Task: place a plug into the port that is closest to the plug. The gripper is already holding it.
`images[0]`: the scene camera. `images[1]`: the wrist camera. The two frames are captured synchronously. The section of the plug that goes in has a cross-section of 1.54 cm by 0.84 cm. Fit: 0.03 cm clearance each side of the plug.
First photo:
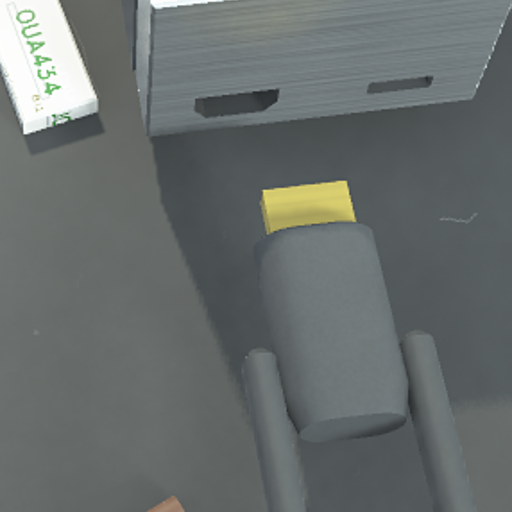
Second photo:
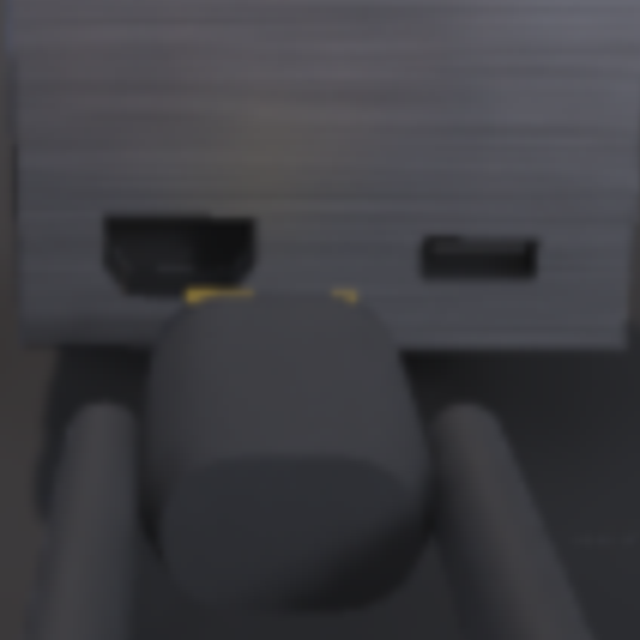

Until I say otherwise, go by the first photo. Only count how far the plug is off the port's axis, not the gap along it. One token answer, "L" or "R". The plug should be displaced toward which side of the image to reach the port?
L
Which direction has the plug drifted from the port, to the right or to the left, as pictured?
It has drifted to the right.
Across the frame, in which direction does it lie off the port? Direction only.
right
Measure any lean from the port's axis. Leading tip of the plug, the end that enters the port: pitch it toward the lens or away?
Toward the lens
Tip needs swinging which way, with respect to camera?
Toward the camera.
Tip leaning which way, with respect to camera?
Away from the camera.
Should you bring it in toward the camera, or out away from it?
In toward the camera
